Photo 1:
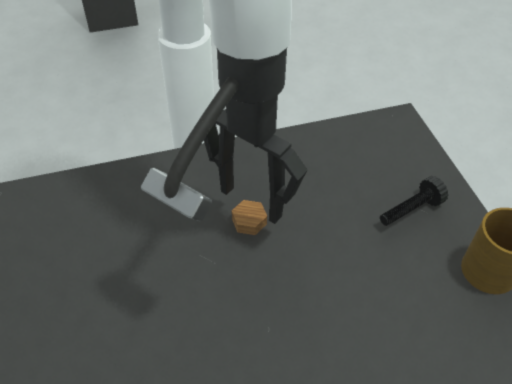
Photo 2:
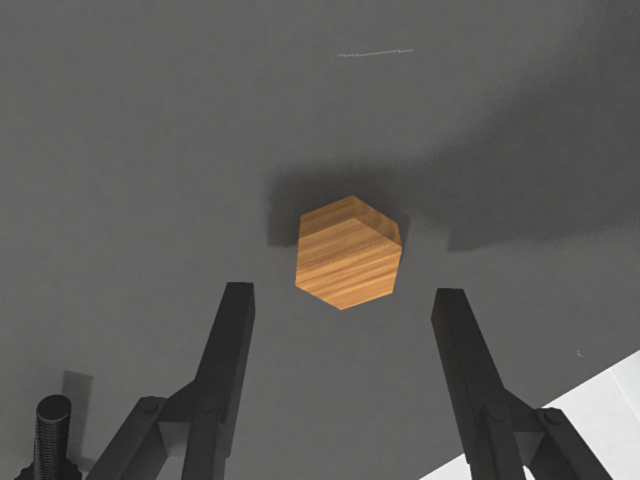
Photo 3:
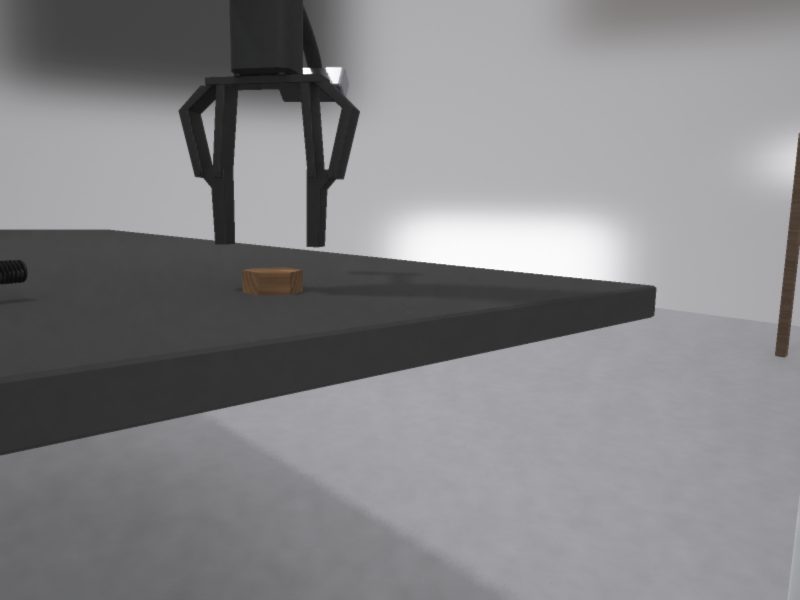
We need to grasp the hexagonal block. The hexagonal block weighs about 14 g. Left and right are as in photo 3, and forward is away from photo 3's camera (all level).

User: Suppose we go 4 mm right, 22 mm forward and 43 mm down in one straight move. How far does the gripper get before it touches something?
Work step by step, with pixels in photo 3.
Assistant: Path of the gripper's tip: (269, 245) to (281, 297)
Height above the table: 36 mm to -7 mm
After 41 mm, a finger hits the table at (321, 289).
Answer: About 41 mm
